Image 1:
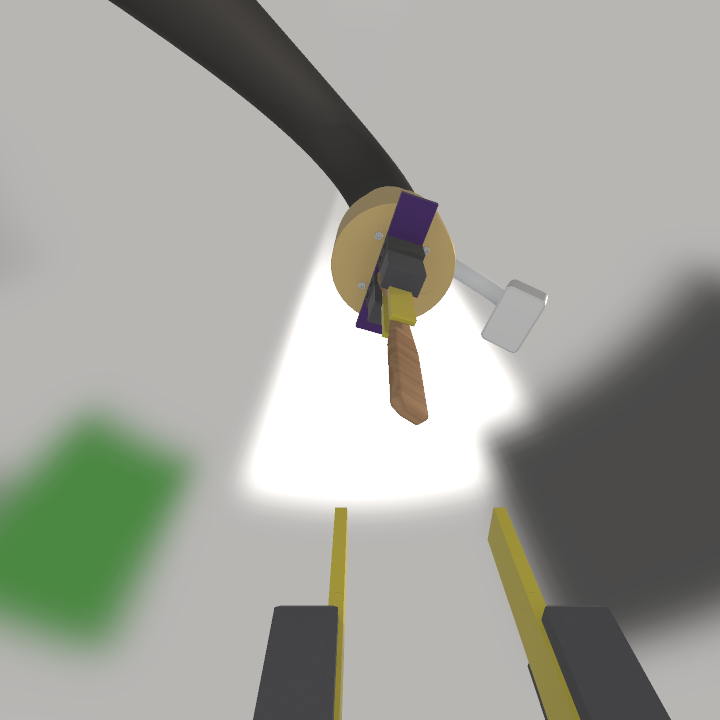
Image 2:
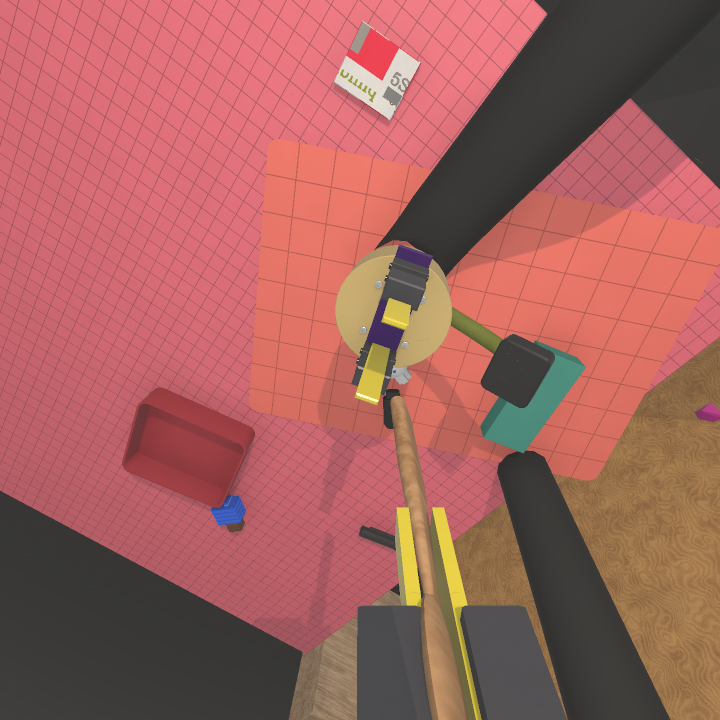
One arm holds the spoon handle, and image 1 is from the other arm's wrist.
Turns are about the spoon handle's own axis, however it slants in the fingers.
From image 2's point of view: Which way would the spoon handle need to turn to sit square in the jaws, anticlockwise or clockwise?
clockwise

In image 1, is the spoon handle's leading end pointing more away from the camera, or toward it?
toward

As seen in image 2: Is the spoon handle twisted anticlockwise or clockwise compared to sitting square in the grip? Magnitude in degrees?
anticlockwise, 19°

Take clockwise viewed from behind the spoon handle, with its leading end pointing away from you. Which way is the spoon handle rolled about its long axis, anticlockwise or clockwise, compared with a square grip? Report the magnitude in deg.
anticlockwise, 19°

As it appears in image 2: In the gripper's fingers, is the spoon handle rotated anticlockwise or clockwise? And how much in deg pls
anticlockwise, 19°
